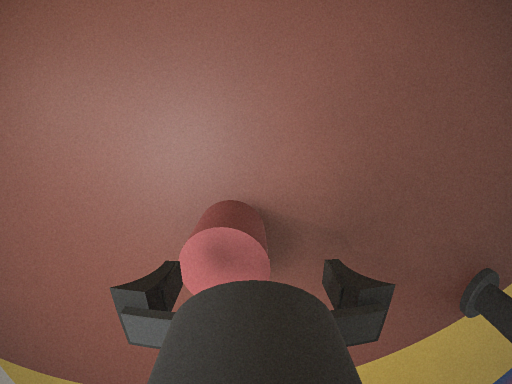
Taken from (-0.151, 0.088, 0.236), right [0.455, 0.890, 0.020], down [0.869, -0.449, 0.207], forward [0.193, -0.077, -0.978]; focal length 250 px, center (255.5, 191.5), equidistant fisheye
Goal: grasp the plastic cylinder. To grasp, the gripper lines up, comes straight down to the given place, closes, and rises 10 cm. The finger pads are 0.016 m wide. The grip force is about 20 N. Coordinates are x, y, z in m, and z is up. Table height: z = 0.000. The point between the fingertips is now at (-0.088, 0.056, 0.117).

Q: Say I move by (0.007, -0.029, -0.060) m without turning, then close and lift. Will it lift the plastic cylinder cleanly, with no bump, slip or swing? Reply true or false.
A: true

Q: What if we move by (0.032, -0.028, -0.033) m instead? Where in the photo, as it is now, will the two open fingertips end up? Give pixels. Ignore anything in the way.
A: (186, 297) and (292, 298)

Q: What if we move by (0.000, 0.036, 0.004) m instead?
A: (237, 251) and (380, 244)

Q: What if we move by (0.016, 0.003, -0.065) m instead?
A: (215, 246) and (312, 244)

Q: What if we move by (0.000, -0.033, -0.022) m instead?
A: (151, 273) and (267, 276)
